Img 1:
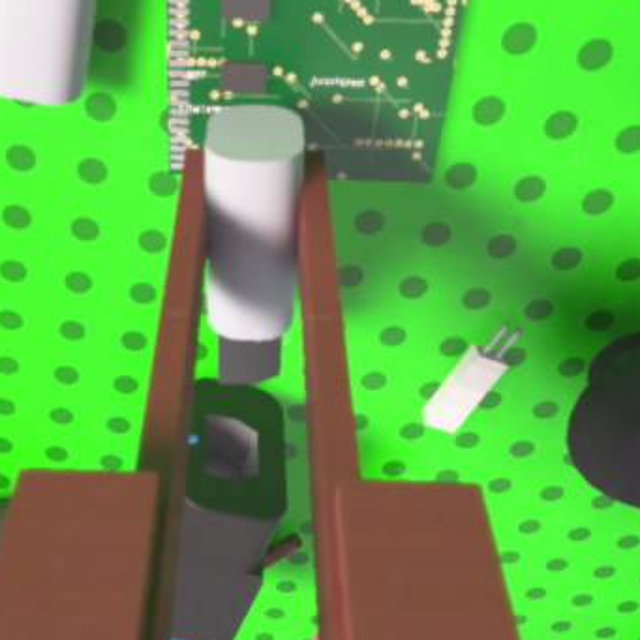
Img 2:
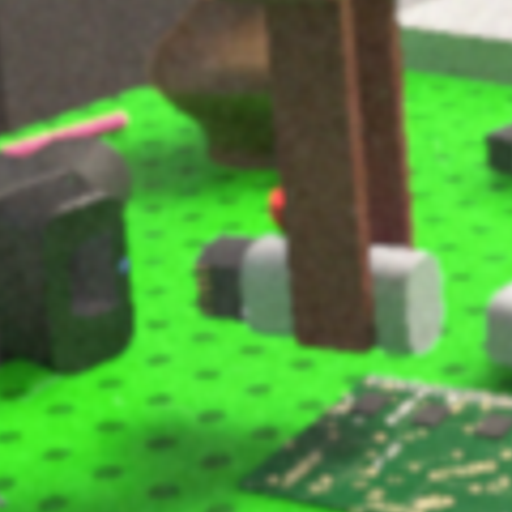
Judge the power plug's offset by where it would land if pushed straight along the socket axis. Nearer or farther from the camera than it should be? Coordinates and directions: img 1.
nearer
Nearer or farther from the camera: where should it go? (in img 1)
farther
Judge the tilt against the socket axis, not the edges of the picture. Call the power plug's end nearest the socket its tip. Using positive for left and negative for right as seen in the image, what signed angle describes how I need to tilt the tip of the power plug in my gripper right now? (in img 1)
14.6°
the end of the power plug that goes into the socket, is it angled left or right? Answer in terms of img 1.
right
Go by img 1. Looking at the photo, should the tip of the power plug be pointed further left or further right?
It should be pointed further left.
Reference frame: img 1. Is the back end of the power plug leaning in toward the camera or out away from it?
toward
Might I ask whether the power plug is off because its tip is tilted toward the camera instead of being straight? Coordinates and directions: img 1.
No
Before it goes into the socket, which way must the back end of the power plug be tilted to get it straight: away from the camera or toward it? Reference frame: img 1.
The back end must be tilted 5.5° away from the camera.
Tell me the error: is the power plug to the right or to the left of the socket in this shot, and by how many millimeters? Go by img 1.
To the left, 4 millimeters
